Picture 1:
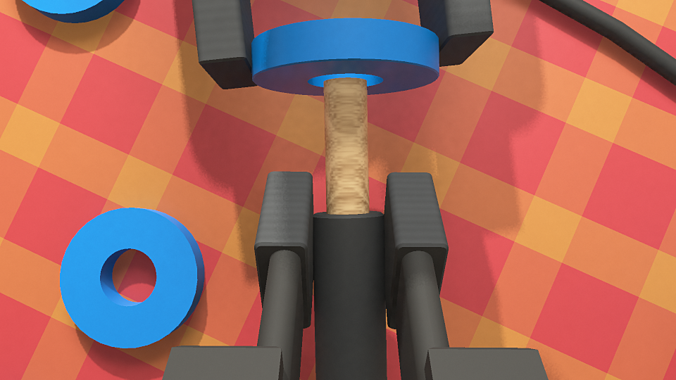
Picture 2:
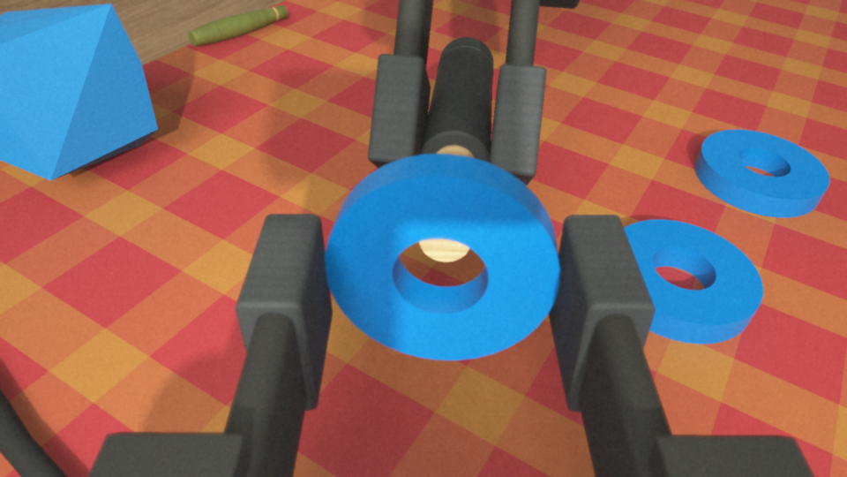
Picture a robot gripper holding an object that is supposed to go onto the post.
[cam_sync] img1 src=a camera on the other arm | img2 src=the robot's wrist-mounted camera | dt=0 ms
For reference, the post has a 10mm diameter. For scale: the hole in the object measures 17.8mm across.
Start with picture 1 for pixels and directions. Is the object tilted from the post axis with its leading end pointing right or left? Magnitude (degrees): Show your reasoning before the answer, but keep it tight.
Leading end at (345,81)
10 mm back along its center line: (344,38)
If it were straight, that would be at (344,38)
The difference has a component of 0.1 px right
At about 4.28 px/mm, that's 0.1 / 4.28 = 0.0 mm
Its rear end leans asin(0.0 / 10) = 0° that way
Answer: 0°
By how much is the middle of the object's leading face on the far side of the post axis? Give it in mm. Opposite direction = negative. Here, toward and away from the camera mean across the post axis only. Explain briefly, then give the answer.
Picture 1: leading end at (345,81), post at (345,81)
Picture 2: leading end at (443,251), post at (444,241)
Let g be the gap along the axis, d the offset away from picture 1's camera, and s the offset to the right in picture 1
s ≈ 0.1 mm
In picture 1 it looks 0.1 mm out along the axis: 0.98 g - 0.18 d = 0.1
In picture 2 it looks 2.0 mm out along the axis: 0.59 g + 0.81 d + 0.02 s = 2.0
Solving: g = 0.5 mm, d = 2.1 mm
Answer: 2.1
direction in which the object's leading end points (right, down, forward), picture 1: [0.02, 1.00, 0.02]
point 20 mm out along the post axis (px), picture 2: (436,311)
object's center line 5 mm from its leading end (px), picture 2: (441,267)
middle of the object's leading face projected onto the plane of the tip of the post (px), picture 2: (443,250)
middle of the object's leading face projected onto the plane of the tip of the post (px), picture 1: (345,83)
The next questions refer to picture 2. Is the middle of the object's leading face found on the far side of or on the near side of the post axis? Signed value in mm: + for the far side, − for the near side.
2.2
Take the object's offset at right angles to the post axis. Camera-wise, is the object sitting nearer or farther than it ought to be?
farther
